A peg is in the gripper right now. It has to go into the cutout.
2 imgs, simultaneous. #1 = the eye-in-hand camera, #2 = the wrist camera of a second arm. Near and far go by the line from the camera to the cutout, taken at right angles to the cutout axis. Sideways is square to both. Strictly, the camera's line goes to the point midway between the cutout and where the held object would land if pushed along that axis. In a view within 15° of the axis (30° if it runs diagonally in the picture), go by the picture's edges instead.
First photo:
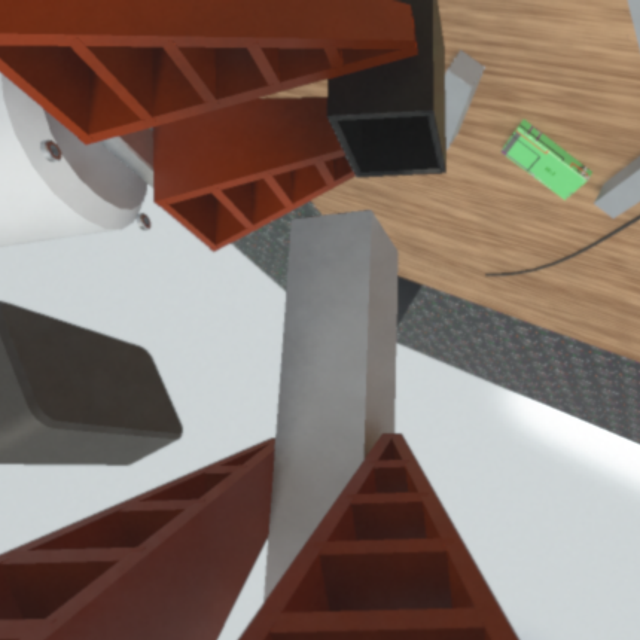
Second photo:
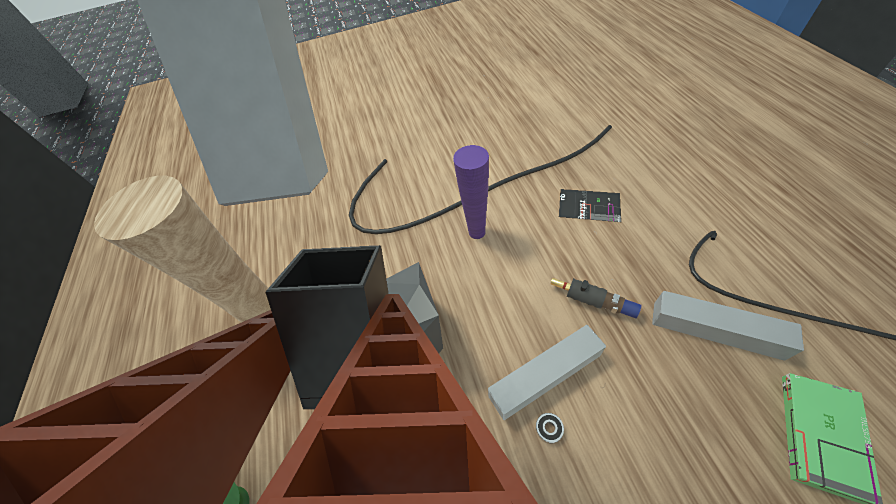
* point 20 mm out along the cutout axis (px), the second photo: [313, 199]
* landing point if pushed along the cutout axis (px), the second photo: [304, 283]
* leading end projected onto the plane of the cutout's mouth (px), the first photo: [350, 141]
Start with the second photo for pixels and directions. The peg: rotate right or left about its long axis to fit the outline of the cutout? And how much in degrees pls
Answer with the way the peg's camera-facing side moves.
left, 6.3°
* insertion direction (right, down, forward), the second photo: [0.06, 0.90, 0.44]
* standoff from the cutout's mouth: 25.9 mm
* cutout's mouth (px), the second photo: [328, 265]
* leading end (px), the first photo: [348, 233]
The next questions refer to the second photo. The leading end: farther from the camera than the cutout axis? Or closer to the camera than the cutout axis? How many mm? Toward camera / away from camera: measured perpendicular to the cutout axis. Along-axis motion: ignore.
closer, 7.8 mm
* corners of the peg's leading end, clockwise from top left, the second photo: [225, 206], [255, 184], [325, 175], [309, 194]
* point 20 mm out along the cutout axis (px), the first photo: [391, 217]
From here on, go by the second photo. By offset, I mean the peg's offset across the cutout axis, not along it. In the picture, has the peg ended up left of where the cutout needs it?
Yes
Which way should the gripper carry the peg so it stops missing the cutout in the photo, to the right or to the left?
It should carry it to the right.
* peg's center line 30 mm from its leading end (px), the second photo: [234, 46]
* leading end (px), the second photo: [280, 189]
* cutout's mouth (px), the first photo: [391, 148]
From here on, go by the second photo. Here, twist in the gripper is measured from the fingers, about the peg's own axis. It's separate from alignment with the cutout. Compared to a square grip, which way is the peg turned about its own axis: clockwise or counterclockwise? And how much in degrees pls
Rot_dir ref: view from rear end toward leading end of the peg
counterclockwise, 6.3°
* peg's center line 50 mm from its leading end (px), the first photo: [339, 430]
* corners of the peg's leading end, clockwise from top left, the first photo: [296, 217], [369, 209], [394, 247], [329, 254]
